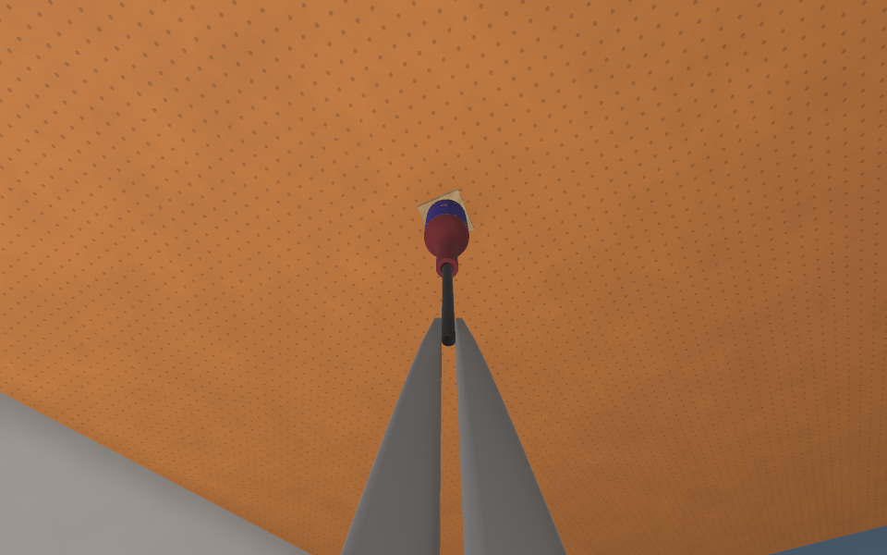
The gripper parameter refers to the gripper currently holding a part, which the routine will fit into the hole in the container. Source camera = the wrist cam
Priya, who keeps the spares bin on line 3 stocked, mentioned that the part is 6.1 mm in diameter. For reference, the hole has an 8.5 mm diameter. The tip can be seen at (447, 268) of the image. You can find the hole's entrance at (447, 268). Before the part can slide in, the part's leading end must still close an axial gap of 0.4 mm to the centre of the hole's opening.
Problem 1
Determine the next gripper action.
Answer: It's lined up and straight, so guide it straight in.
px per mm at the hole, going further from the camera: 1.5
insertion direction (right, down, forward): [0.00, -0.46, 0.89]
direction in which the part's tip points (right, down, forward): [0.00, -0.46, 0.89]
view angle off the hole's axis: 25 degrees
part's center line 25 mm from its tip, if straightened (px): (447, 288)
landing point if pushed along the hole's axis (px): (447, 268)
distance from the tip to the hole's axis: 0.0 mm
